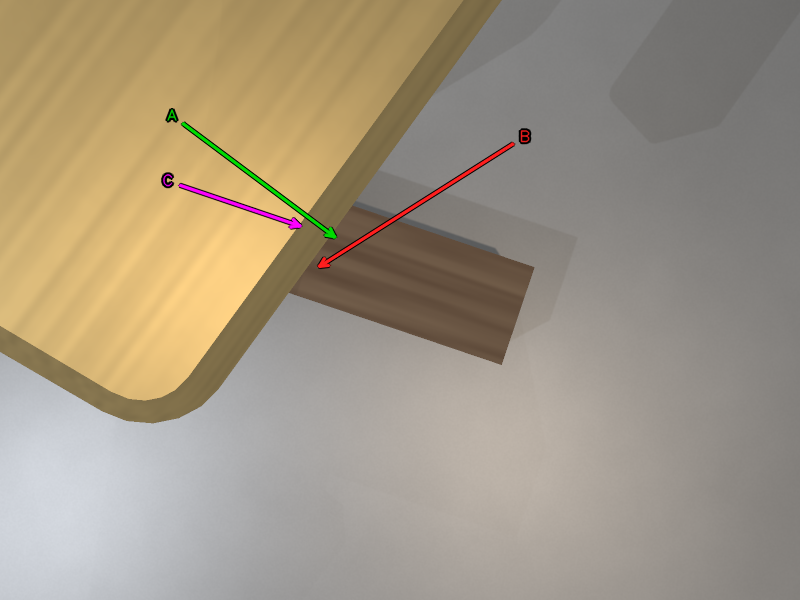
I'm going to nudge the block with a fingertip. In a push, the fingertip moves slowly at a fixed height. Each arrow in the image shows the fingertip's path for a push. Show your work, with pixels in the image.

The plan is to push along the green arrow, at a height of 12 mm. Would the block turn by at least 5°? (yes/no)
Center of mass: [386, 274]
Path: [183, 123] to [334, 236]
The line of the push goes through the center of mass.
That leaves almost no lever to turn it.
Answer: no
